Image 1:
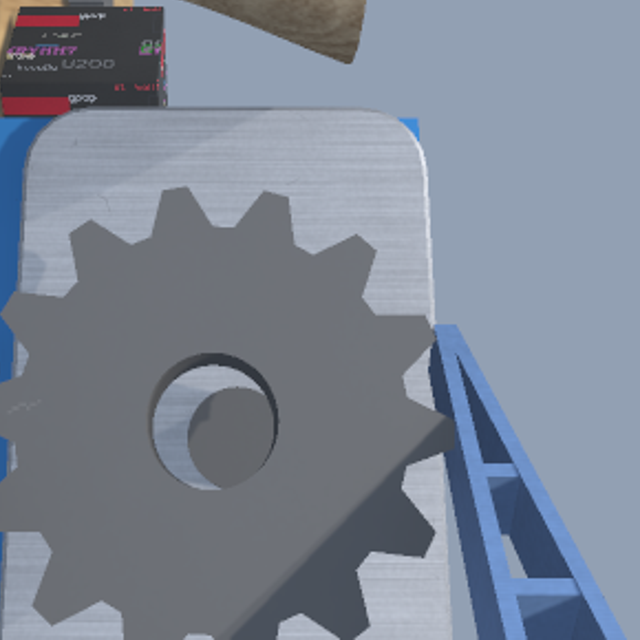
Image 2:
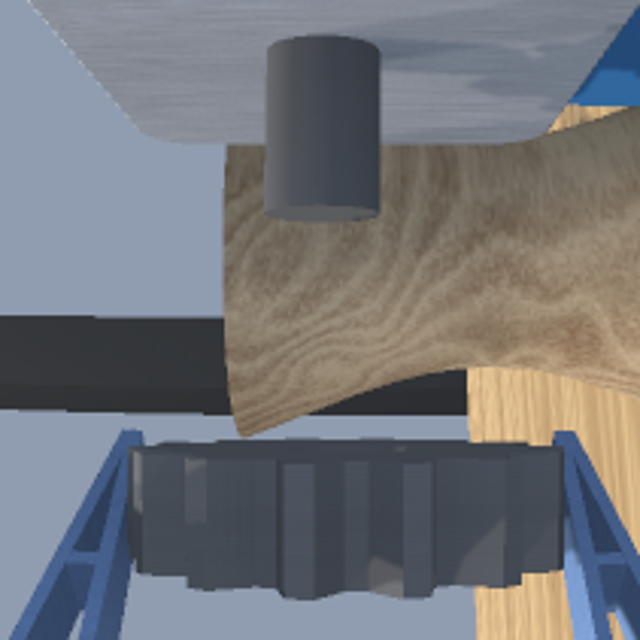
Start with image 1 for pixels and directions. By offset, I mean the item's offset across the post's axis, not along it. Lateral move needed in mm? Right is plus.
3 mm

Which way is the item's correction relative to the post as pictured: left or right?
Right

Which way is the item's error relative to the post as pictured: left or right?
Left
